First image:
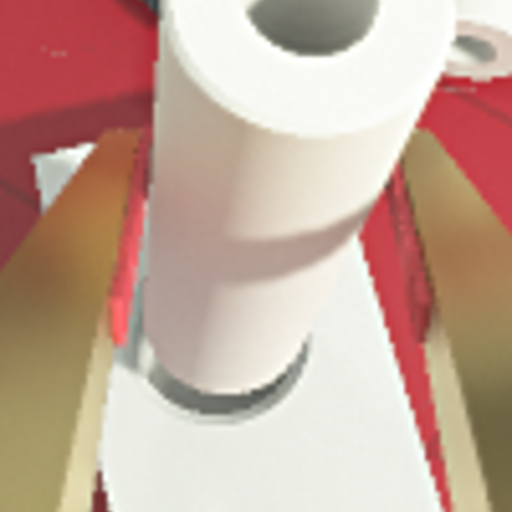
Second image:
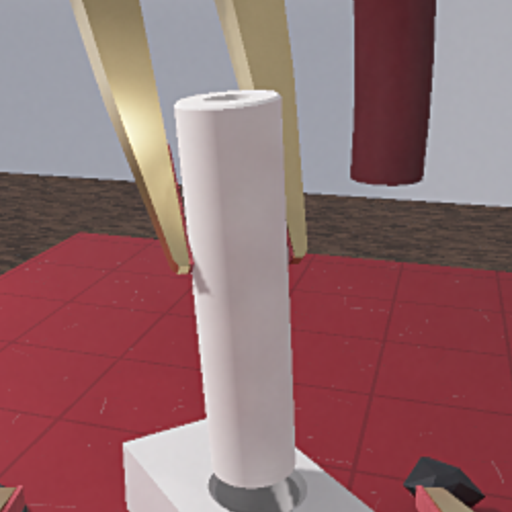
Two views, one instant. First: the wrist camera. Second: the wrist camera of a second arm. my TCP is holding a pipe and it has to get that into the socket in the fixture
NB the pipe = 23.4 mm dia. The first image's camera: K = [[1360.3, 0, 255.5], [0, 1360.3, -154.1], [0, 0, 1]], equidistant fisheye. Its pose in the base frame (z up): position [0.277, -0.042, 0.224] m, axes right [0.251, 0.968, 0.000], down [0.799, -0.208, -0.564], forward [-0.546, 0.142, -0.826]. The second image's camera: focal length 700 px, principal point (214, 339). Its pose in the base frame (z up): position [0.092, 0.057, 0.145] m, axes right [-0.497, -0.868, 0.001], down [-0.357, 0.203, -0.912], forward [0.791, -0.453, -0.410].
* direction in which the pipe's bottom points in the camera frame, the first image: [-0.09, 0.57, 0.82]
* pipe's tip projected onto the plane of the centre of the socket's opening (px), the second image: (252, 488)
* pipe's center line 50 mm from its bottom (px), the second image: (241, 295)
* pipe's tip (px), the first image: (225, 315)
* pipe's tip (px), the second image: (253, 461)
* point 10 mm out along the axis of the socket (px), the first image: (213, 317)
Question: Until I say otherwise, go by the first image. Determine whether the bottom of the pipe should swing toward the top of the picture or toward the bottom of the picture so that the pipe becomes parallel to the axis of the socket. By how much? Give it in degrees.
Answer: 0 degrees
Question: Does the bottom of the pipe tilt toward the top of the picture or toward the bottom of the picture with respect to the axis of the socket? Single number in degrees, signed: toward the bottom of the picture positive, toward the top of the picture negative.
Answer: 0
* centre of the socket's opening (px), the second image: (257, 485)
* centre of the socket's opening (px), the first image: (215, 333)
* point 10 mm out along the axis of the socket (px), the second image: (258, 456)
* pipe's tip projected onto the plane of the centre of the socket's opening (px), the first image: (226, 330)
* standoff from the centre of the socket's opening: 8.9 mm
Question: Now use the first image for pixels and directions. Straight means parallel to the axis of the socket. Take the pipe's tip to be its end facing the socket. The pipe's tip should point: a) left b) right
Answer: b
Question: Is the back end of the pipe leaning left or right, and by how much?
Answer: Right, 5°
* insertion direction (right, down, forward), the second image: [0.00, 0.91, 0.41]
